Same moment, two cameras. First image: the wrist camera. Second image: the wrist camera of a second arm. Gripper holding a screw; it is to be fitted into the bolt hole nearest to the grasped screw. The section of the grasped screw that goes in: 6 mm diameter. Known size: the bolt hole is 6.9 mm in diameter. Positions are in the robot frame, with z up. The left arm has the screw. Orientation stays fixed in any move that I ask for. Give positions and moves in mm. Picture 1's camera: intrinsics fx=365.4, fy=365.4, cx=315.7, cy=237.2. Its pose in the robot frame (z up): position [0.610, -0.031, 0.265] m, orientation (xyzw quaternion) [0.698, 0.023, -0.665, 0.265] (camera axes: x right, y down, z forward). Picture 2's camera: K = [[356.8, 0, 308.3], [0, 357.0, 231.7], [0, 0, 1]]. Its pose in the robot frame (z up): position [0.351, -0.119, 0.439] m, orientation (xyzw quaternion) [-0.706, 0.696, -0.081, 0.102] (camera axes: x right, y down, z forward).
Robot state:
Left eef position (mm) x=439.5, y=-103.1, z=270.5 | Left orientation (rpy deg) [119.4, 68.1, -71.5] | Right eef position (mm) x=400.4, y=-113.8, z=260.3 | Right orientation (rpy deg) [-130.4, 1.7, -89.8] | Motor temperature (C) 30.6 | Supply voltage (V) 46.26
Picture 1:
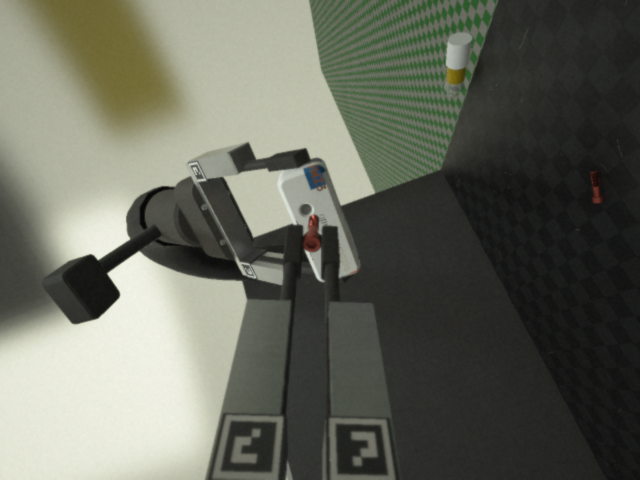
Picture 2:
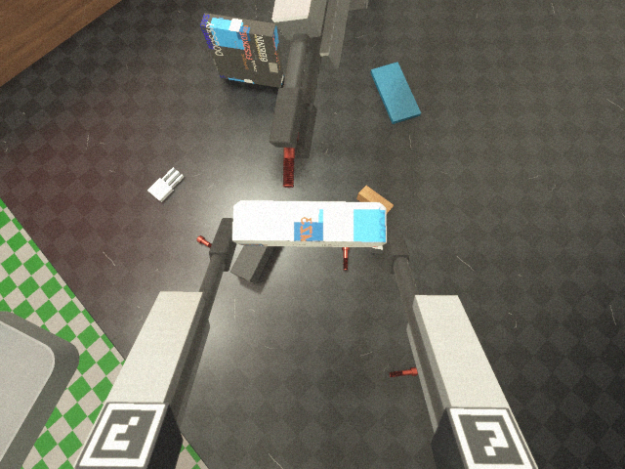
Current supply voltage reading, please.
46.26 V

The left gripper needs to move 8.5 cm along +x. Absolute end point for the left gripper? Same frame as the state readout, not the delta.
x=524.5, y=-103.1, z=270.5
